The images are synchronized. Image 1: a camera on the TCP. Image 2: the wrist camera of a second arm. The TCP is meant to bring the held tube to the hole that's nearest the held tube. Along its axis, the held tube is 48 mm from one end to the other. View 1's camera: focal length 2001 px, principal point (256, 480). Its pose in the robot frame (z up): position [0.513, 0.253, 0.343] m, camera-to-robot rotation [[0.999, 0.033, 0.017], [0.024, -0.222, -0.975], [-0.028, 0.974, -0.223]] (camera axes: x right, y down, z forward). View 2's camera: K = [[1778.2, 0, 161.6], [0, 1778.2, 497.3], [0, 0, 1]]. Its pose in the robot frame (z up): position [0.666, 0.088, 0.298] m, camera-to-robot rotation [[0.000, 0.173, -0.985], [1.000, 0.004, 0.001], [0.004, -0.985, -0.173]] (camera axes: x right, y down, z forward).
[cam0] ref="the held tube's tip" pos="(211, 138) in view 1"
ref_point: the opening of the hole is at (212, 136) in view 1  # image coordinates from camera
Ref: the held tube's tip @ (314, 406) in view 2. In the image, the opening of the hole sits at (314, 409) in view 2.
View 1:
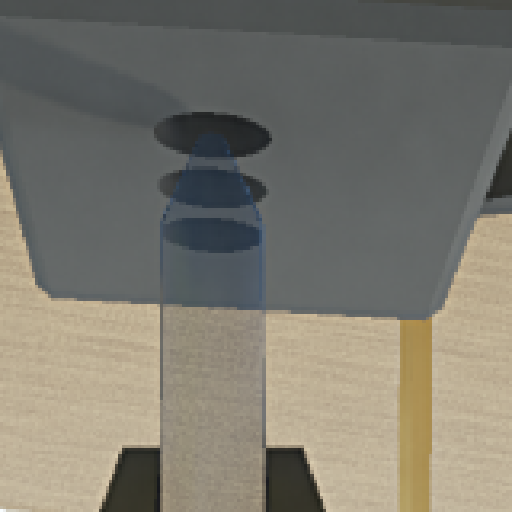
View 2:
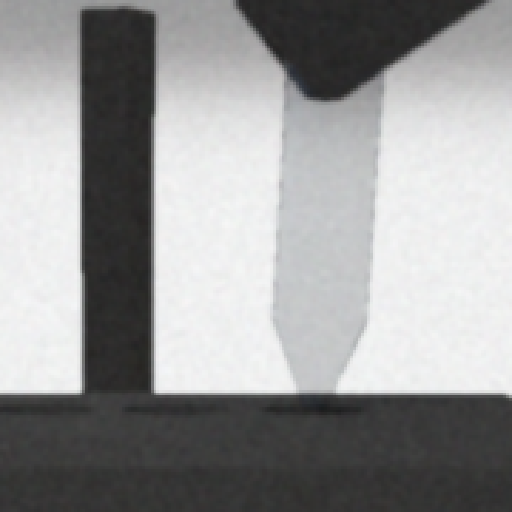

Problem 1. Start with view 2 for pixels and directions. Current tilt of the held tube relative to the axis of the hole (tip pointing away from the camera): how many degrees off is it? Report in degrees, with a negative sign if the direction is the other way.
+3
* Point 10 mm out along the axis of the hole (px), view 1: (204, 252)
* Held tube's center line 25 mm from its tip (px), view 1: (212, 433)
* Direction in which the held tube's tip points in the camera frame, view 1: [-0.01, -0.97, 0.26]
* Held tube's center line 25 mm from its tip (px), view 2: (332, 113)
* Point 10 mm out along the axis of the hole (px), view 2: (315, 294)
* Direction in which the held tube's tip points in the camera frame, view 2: [-0.04, 0.98, 0.21]
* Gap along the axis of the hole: 0 mm
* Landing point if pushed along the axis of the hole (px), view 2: (314, 409)
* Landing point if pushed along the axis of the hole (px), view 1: (211, 136)
